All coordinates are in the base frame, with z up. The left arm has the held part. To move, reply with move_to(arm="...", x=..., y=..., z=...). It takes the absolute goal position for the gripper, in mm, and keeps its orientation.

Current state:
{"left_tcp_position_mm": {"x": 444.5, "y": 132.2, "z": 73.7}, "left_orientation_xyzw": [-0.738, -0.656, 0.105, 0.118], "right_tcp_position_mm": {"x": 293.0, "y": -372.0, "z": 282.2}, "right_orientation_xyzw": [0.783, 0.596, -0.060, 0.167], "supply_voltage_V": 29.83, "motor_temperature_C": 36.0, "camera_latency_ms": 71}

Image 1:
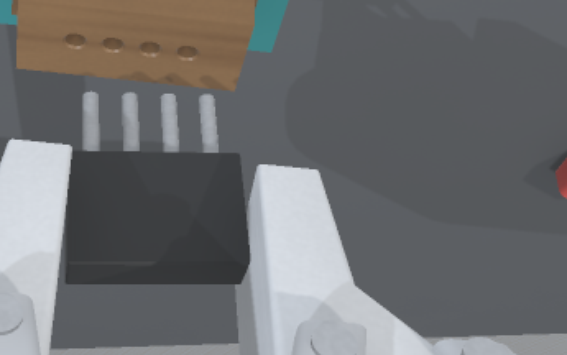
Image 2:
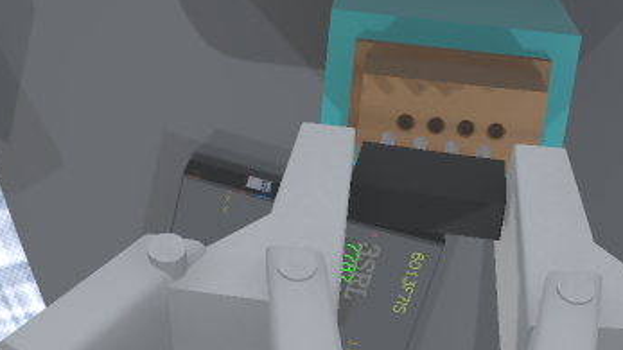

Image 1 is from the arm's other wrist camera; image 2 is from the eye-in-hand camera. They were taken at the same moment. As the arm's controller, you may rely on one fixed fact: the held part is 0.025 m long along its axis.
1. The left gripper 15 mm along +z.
move_to(arm="left", x=444.5, y=132.2, z=88.7)
